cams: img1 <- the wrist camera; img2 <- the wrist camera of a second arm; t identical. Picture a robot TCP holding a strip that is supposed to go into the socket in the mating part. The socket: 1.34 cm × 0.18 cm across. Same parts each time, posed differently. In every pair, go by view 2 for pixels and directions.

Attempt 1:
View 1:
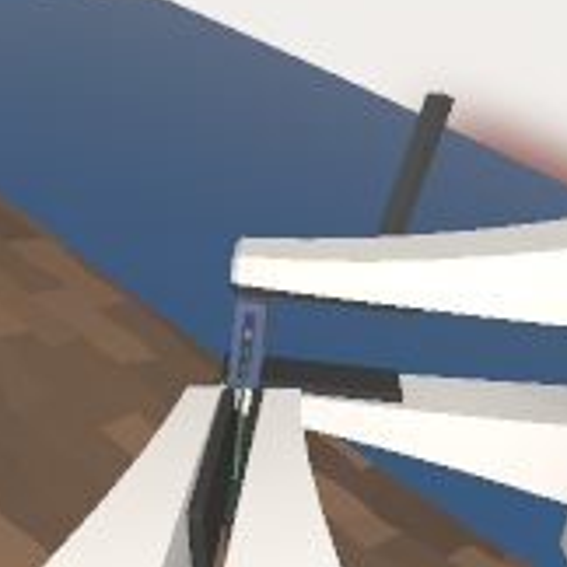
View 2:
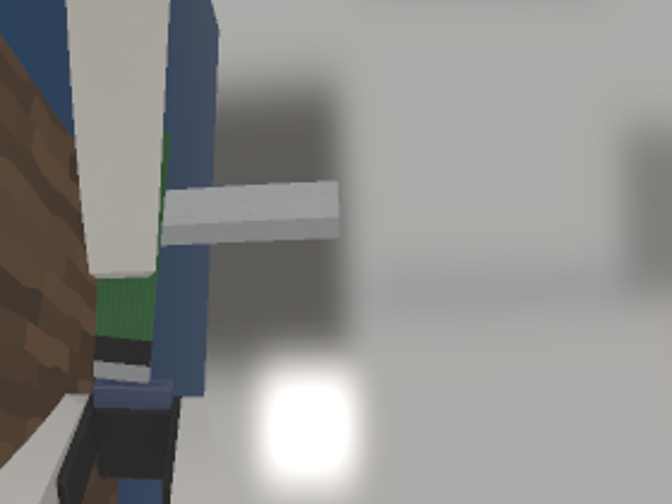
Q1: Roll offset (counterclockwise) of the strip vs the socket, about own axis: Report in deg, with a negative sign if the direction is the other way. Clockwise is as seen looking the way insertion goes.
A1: 0

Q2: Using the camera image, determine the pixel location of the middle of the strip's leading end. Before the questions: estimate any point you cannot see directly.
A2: (121, 379)

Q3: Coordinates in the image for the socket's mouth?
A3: (132, 382)

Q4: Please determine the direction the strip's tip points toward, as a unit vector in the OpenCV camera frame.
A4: [-0.11, 0.95, 0.30]

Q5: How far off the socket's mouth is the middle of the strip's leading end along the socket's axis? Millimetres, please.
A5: 1 mm

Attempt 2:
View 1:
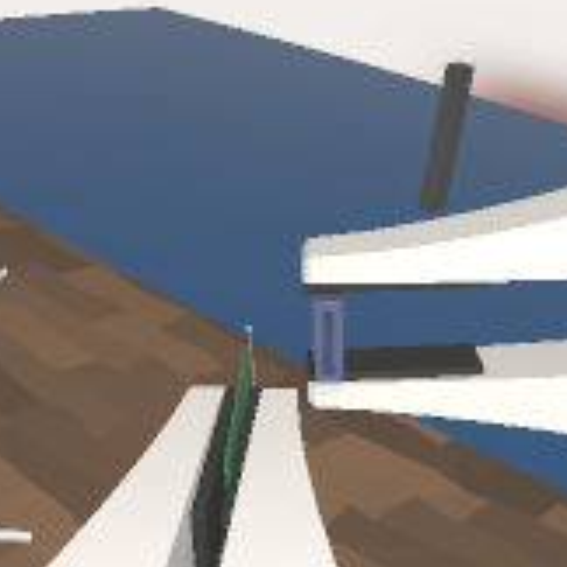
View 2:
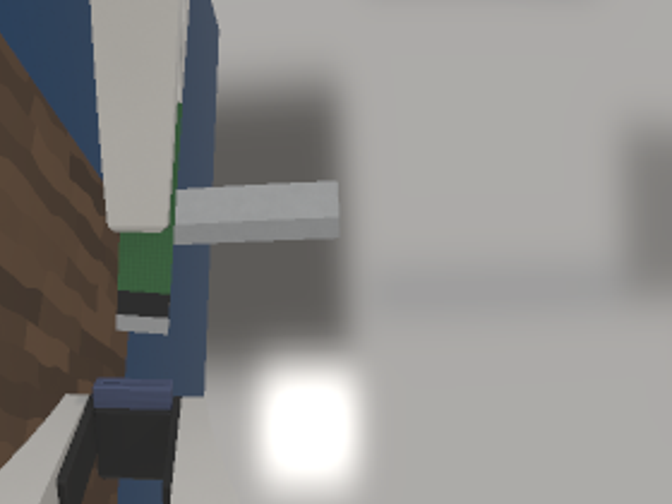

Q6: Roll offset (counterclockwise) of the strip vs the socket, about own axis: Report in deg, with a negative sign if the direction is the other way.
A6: -1

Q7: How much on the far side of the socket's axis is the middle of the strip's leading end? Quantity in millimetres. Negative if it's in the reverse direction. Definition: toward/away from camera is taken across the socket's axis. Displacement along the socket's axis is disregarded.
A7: 14

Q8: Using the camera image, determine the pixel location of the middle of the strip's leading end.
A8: (142, 331)

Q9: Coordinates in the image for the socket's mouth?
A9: (132, 382)

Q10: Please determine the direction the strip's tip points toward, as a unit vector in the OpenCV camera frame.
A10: [-0.08, 0.96, 0.28]

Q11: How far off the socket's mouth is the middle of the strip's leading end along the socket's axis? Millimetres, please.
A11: 7 mm

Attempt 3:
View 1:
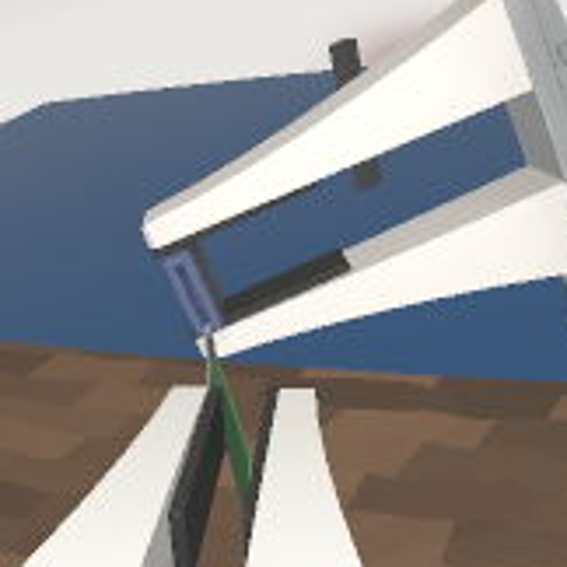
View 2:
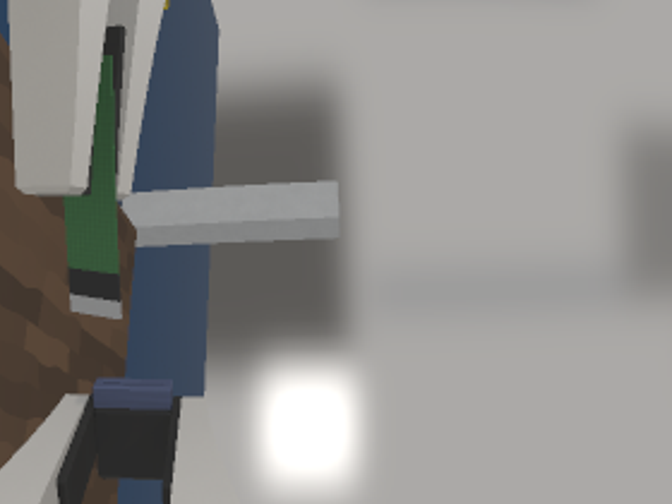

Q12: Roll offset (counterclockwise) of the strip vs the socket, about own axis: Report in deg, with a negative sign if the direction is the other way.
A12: -22

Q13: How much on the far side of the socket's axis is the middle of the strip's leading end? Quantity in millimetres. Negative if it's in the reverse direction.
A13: 1

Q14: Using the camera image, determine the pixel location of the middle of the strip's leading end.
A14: (96, 314)

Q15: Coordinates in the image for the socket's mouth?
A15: (132, 382)

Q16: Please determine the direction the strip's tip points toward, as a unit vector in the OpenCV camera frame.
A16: [0.00, 0.94, 0.34]

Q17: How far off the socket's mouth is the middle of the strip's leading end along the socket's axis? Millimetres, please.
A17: 15 mm

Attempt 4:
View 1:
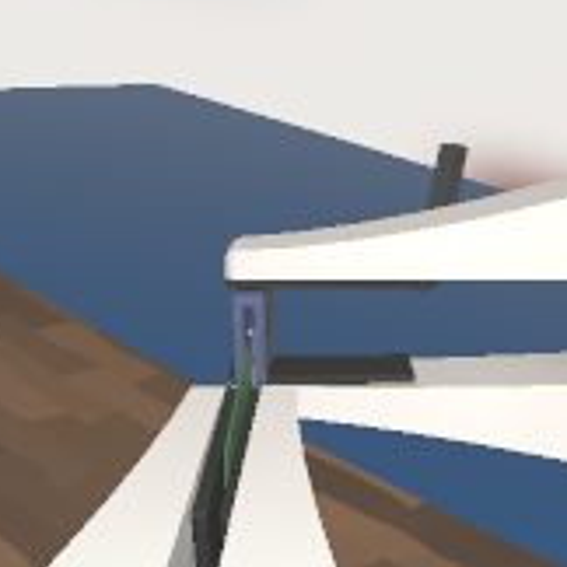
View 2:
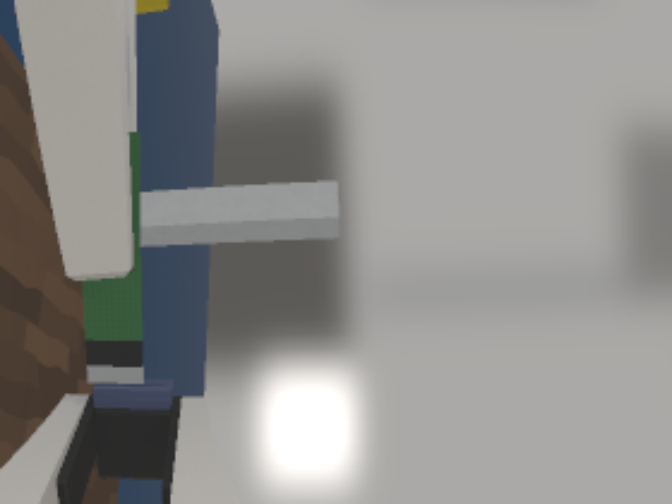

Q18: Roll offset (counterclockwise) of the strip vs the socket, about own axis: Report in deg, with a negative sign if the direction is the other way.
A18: 0

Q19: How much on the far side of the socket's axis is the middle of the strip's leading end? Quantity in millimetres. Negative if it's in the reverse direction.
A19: 0

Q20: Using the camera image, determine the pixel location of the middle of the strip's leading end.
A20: (115, 382)

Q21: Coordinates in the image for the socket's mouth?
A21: (132, 382)

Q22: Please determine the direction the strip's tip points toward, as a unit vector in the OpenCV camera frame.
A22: [-0.01, 0.96, 0.27]

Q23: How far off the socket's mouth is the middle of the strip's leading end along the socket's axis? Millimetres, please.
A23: 0 mm
